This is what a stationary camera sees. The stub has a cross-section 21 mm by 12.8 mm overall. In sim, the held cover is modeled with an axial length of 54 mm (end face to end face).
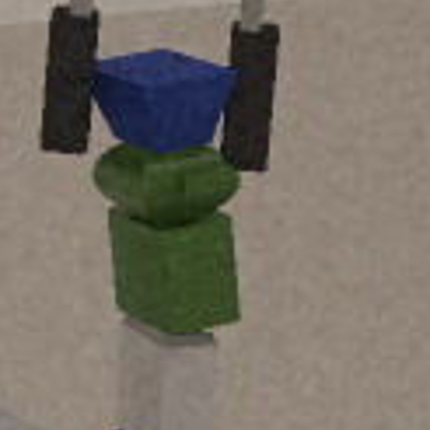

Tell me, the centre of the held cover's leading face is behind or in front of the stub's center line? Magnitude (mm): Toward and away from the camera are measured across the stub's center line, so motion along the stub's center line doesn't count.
Hard to tell from this view: probably between 9 mm in front and 3 mm behind. I'd look again from closer, or from another side.
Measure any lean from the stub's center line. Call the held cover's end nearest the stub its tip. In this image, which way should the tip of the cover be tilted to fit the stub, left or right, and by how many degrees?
Left, 7 degrees
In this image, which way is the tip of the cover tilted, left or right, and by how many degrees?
Right, 7 degrees
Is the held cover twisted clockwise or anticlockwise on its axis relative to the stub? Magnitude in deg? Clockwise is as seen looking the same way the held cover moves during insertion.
Anticlockwise, 1°
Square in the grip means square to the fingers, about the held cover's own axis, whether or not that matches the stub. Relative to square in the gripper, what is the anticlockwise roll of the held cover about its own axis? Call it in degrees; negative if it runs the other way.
30
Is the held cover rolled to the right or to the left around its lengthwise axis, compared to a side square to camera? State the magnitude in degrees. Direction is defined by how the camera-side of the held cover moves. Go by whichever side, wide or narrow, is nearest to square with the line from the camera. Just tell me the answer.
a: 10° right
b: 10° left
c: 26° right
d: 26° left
c
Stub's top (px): (169, 323)
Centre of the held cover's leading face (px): (177, 315)
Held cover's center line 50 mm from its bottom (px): (157, 84)
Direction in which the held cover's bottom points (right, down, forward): [0.12, 0.98, 0.17]
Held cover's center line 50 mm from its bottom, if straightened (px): (187, 83)
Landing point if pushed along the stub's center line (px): (177, 322)
